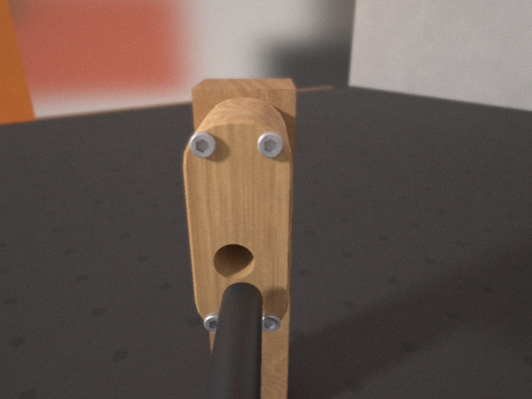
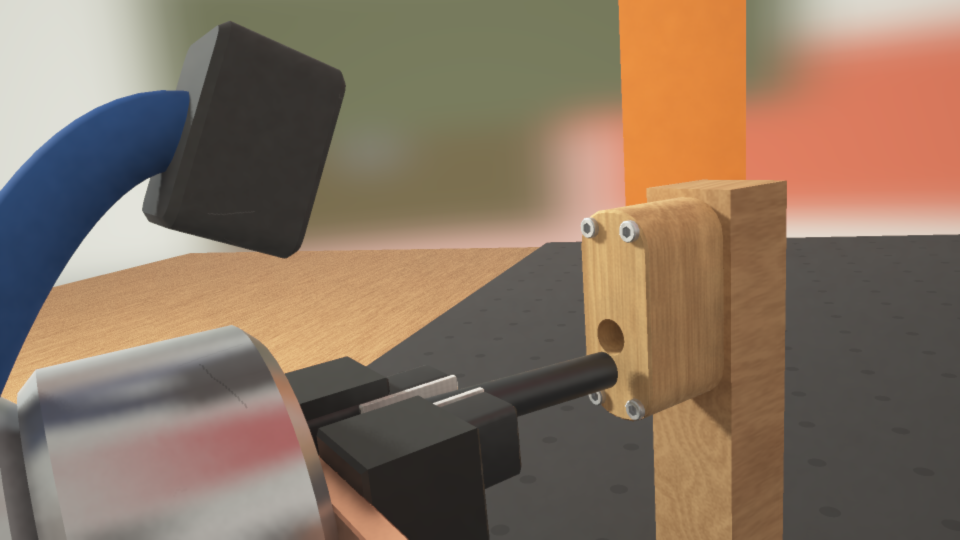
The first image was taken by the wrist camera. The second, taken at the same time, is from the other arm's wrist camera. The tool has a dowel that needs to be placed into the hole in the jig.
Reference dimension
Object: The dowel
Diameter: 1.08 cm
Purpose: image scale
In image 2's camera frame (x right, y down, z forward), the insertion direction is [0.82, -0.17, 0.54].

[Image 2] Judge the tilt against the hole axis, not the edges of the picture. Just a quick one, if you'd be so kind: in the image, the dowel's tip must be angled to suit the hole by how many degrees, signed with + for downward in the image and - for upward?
-2°

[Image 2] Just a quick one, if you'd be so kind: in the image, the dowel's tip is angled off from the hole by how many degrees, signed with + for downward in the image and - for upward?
+2°

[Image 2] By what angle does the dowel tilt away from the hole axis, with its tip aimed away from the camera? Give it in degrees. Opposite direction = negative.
1

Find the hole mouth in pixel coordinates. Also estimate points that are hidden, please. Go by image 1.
[233, 261]

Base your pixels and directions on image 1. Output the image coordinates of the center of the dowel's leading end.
[242, 299]

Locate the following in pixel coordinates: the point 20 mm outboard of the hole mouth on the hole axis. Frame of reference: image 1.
[227, 311]

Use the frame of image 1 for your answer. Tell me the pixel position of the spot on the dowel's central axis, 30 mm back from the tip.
[232, 394]

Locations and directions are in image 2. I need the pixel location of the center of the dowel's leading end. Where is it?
[604, 369]

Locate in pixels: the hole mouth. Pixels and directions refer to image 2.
[610, 337]

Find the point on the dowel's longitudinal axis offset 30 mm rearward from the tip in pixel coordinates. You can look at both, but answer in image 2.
[523, 393]

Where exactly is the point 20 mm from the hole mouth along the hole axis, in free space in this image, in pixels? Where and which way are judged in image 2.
[559, 353]

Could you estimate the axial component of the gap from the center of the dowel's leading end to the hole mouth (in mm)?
5.2 mm

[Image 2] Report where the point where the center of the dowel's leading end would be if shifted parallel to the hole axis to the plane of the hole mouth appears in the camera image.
[617, 365]

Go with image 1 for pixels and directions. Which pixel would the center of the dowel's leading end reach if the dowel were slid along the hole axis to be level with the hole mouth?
[243, 287]

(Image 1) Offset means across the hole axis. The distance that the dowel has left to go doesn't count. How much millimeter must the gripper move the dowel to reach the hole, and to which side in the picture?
3.3 mm to the left

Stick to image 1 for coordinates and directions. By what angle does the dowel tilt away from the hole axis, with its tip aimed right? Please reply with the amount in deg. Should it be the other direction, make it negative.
0
